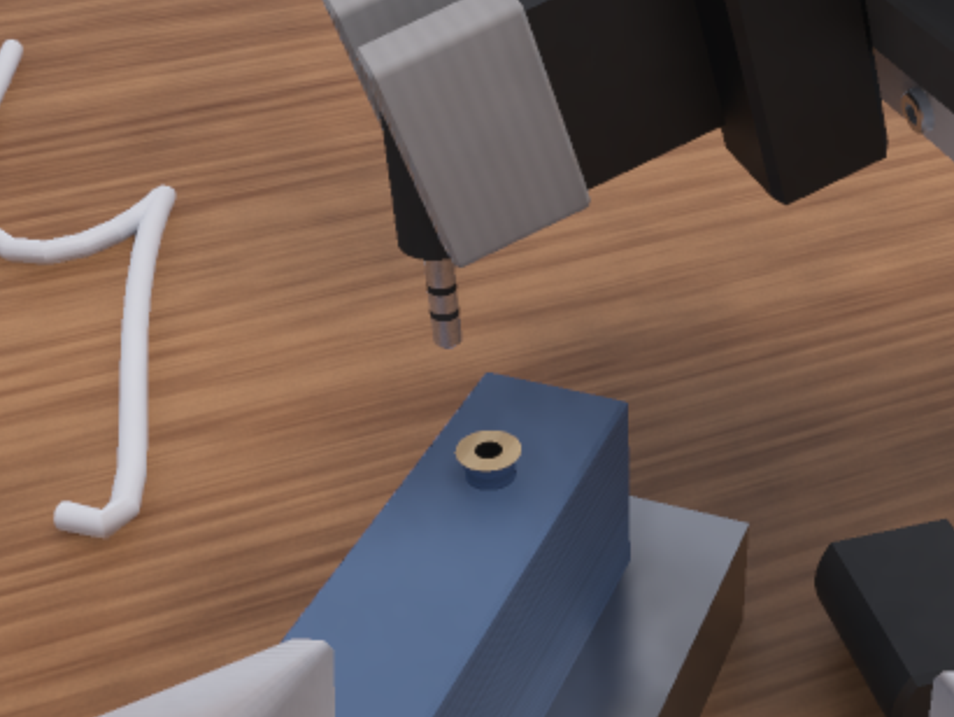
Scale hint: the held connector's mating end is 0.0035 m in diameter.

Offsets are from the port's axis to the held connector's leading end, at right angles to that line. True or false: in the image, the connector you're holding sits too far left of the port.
True
